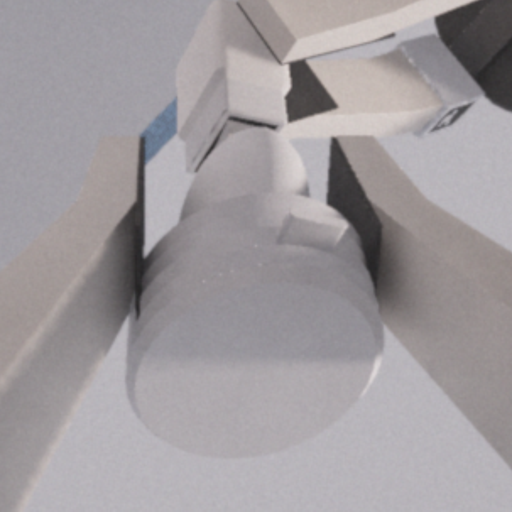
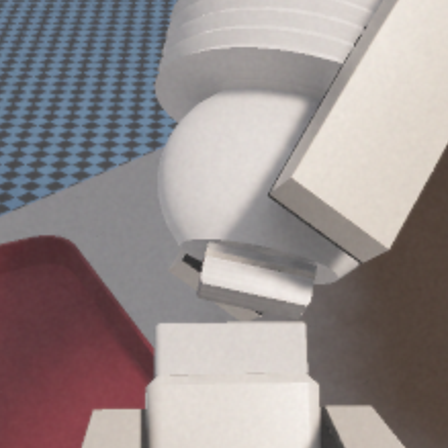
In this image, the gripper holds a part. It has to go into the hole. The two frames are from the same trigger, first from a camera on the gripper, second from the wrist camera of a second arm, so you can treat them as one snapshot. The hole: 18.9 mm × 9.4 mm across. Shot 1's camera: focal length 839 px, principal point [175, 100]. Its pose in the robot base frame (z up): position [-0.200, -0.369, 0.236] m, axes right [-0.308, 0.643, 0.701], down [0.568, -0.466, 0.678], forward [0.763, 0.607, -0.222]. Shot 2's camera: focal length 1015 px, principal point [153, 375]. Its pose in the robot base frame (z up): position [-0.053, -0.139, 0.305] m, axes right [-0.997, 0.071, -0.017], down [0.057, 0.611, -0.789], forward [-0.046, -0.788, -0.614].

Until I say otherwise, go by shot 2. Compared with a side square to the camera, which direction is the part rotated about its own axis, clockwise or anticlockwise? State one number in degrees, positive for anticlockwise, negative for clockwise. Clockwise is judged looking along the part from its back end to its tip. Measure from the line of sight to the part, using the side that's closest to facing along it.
4
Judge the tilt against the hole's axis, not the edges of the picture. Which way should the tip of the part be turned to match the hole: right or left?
Right
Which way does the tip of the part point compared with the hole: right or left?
Left
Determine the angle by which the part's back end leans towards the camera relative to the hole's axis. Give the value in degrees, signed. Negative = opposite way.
-6
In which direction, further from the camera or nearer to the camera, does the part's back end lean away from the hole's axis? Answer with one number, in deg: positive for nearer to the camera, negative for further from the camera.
-6
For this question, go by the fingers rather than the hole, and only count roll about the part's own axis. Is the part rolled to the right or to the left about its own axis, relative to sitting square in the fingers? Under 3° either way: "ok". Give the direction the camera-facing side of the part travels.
Left
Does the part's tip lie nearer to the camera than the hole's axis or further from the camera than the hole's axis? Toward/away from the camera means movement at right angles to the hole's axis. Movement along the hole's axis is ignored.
Further
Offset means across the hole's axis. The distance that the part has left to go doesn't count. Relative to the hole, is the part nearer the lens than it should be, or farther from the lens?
Farther
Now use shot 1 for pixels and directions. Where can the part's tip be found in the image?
[231, 157]
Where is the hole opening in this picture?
[234, 149]
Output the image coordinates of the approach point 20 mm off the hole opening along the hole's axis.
[240, 238]
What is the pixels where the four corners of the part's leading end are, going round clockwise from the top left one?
[227, 119], [266, 129], [235, 192], [199, 183]
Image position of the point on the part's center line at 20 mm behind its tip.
[239, 234]
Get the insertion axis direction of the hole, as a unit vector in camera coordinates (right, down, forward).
[-0.01, -0.77, 0.63]
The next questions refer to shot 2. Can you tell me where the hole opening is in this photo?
[227, 331]
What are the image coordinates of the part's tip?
[251, 301]
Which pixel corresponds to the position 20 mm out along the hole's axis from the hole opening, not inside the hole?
[223, 207]
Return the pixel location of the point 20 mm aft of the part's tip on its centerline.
[273, 187]
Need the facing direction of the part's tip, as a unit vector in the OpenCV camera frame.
[-0.21, 0.95, -0.25]
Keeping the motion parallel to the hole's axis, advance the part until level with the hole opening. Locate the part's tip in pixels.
[252, 334]
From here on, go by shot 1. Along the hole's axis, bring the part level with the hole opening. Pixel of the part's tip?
[230, 135]
